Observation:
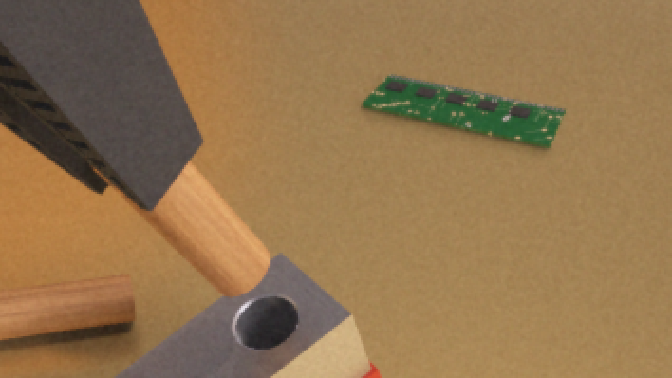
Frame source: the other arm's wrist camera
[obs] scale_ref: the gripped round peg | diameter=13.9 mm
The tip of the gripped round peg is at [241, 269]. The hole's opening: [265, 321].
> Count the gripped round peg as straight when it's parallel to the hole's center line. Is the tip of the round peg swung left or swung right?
It's swung right.

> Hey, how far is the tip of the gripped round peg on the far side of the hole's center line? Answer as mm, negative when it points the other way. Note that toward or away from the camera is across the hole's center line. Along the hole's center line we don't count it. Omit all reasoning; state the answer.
5.8

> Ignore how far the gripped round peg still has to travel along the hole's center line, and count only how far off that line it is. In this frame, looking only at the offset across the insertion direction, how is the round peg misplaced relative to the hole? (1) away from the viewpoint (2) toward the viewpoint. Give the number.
1
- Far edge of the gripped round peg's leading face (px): [232, 250]
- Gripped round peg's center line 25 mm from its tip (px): [173, 197]
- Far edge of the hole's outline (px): [255, 299]
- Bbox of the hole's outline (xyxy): [234, 295, 297, 348]
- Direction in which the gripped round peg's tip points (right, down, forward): [0.54, 0.53, 0.65]
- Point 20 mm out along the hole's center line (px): [237, 263]
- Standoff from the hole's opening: 12.0 mm
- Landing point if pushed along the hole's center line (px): [258, 302]
